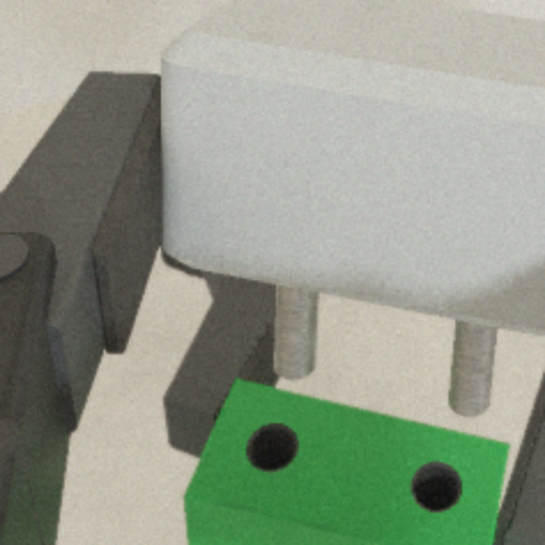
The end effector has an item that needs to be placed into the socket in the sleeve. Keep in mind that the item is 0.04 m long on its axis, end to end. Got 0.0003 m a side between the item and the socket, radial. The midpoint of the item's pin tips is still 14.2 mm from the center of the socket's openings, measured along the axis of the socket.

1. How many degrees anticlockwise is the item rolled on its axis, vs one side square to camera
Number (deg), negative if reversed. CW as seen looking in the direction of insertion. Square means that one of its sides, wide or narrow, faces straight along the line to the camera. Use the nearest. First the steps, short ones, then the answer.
Across its leading end, its midline runs from (276, 366) to (488, 410)
Square to the camera, that would run from (268, 384) to (490, 390)
So it's rolled about 15° clockwise
So: -15

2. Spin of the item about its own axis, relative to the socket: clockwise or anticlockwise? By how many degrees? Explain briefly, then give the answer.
Across its leading end, its midline runs from (276, 366) to (488, 410)
Matched to the socket, that would run from (274, 369) to (489, 406)
So it's rolled about 3° clockwise
So: Clockwise, 3°

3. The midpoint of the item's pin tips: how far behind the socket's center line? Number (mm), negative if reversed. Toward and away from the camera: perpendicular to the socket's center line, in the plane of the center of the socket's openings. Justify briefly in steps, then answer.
Leading end at (380, 387), socket at (354, 466)
Gap along the axis ≈ 14.2 mm
Pushed straight in, it lands at (372, 461)
Its miss has a component of 6.3 px away from the viewer
Scale that way ≈ 8.62 px/mm
Offset = 6.3 / 8.62 = 0.7 mm
So: +0.7

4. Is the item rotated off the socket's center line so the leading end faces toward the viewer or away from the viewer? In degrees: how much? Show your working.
Leading end at (380, 387)
30 mm back along its center line: (398, 127)
If it were straight, that would be at (401, 188)
The difference has a component of 72.3 px away from the viewer
At about 7.79 px/mm, that's 72.3 / 7.79 = 9.3 mm
Its back end leans asin(9.3 / 30) = 18° that way, so its leading end points toward the viewer
So: Toward, 18°

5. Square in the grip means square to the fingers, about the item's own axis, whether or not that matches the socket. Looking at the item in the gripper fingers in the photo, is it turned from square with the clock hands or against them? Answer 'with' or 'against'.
with

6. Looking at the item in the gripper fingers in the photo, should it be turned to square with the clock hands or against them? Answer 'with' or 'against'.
against

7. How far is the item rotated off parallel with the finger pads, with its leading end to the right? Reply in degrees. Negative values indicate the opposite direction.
-1

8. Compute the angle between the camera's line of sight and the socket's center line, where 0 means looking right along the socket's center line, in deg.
29°

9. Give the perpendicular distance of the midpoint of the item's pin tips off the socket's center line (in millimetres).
2.1 mm
